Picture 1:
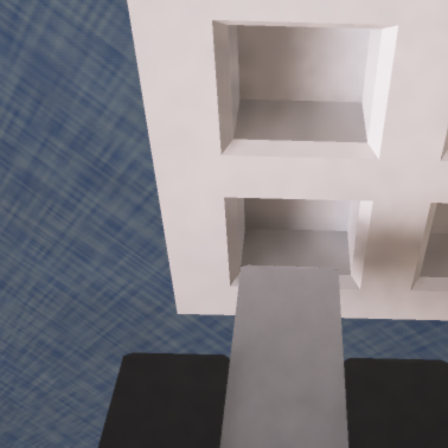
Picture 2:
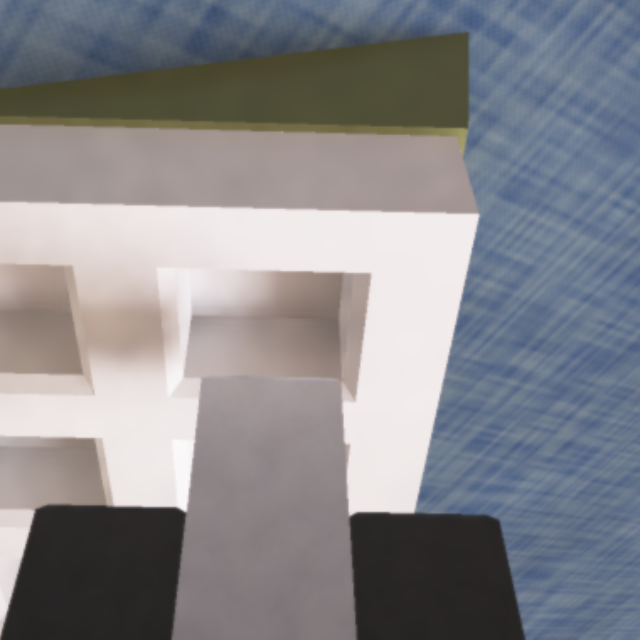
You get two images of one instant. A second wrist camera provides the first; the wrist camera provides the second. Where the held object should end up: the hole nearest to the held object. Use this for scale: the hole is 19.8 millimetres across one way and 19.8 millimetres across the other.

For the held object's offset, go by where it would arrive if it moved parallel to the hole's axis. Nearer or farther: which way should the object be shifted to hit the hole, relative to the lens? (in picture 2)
Nearer

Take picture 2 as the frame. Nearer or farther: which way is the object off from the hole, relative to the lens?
Farther

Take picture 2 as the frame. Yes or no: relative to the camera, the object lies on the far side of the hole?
Yes

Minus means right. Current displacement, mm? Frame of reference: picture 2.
-1.1 mm

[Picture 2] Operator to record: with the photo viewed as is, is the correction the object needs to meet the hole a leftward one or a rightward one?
Leftward

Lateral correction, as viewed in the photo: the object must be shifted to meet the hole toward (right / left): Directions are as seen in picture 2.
Left
